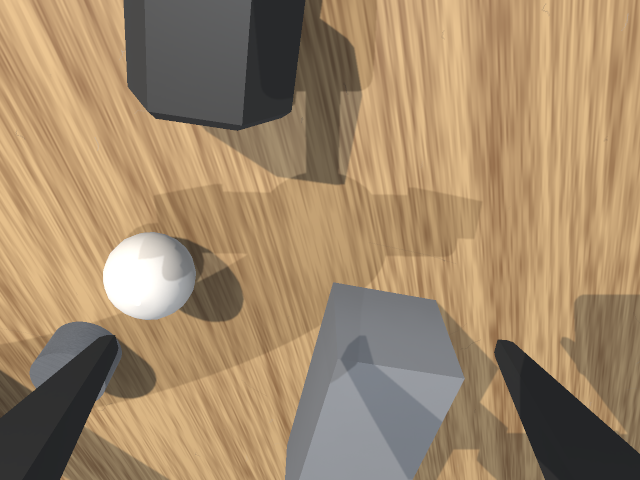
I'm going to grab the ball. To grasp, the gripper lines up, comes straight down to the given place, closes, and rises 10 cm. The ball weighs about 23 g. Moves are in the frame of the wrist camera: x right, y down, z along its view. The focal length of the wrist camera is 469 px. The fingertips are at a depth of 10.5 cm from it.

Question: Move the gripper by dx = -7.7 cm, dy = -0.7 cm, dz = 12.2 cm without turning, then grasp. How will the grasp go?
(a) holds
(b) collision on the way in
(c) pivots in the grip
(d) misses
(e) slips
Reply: a

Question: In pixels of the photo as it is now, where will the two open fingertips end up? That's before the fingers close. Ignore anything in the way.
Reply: [66, 272] and [243, 274]

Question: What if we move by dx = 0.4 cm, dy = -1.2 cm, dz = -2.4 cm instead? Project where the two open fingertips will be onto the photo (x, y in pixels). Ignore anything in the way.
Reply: [77, 302] and [570, 309]

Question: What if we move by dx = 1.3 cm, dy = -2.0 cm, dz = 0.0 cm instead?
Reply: [175, 251] and [553, 257]
